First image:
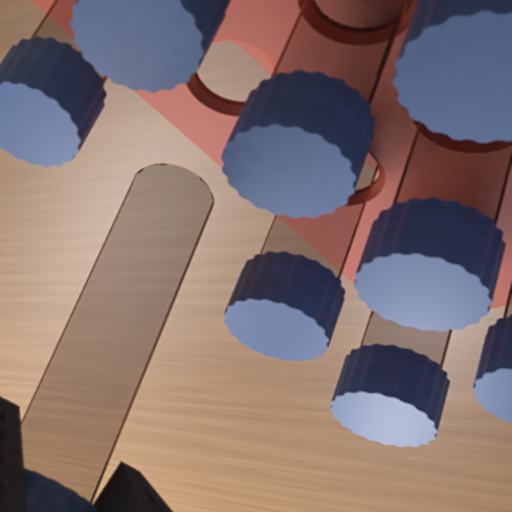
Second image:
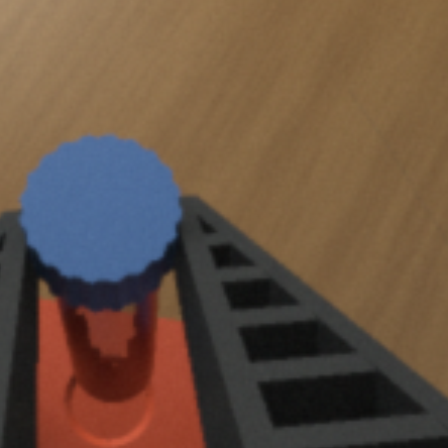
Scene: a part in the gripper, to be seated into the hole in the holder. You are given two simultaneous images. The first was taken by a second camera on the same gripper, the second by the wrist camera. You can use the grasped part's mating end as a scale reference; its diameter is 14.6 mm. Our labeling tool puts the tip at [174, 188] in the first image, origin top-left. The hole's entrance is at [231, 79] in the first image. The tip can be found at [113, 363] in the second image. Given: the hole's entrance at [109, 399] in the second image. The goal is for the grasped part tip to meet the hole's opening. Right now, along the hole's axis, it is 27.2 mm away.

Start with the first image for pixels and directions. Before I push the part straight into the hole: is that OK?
Not yet. Tilt the part's rear end 3° closer to the camera, pivoting on its tip. Move the part 1 mm right and 2 mm closer to the camera. Then guide it straight in.
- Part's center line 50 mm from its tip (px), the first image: [65, 440]
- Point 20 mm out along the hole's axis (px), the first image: [194, 155]
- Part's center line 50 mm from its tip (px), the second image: [105, 265]
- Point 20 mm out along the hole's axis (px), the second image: [111, 381]
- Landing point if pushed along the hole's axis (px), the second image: [110, 391]
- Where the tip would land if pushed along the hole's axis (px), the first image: [225, 83]
